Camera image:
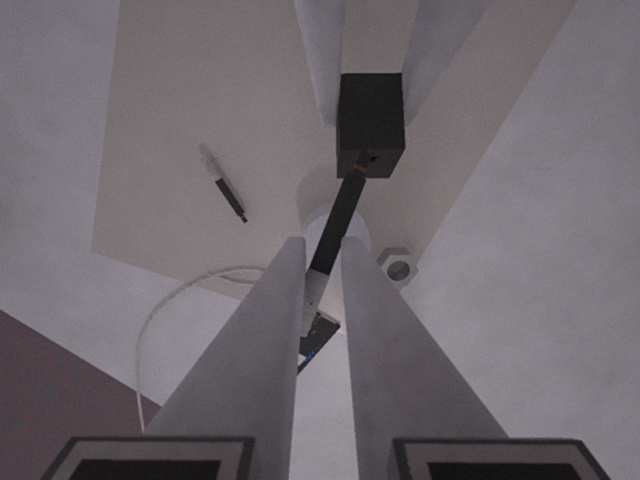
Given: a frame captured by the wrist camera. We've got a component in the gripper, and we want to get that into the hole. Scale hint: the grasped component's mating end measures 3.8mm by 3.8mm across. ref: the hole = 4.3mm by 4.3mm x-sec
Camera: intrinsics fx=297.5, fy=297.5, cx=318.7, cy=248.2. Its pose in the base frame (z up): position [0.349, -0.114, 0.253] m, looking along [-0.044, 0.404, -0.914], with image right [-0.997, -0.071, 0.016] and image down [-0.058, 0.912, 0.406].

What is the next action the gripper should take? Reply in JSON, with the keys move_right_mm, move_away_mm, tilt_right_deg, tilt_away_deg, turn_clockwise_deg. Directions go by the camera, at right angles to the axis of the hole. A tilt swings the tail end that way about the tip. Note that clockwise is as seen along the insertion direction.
{"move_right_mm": 2.4, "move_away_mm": 9.6, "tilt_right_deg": 22, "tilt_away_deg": -2, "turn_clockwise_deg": -11}
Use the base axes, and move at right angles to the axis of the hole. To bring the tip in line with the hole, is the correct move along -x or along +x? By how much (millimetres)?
4 mm -x
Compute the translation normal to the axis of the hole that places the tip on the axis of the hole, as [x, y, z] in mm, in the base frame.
[-4.5, 4.7, -7.4]
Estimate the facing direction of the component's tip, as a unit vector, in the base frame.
[-0.31, -0.85, -0.43]
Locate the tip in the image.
x=364, y=154
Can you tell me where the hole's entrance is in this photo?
x=372, y=159
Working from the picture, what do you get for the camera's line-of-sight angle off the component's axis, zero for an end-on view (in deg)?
67
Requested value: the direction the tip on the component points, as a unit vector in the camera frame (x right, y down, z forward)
[0.36, -0.93, 0.07]
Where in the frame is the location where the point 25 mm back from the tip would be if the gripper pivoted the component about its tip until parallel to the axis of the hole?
x=367, y=228
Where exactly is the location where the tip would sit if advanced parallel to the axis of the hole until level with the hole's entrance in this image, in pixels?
x=364, y=146
